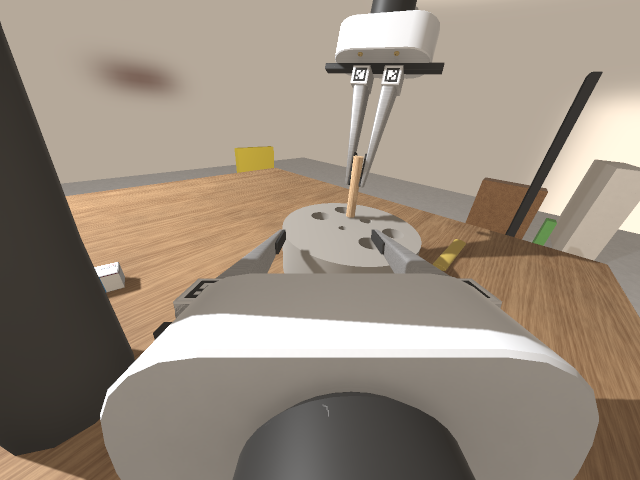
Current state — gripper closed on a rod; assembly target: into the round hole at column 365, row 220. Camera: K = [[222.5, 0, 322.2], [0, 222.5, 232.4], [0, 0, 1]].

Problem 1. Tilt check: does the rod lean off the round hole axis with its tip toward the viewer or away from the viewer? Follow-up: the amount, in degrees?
0°
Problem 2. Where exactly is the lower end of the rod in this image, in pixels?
(350, 215)
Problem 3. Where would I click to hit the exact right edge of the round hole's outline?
(371, 221)
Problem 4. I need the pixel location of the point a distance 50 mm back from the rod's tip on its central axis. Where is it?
(356, 173)
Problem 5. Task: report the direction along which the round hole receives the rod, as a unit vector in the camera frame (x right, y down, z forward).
[-0.07, 0.88, 0.46]
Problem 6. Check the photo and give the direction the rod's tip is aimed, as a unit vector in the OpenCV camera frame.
[-0.07, 0.88, 0.46]
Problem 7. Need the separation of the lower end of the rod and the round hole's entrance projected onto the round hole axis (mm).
1.9 mm
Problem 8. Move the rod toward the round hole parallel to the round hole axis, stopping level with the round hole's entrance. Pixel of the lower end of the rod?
(350, 217)
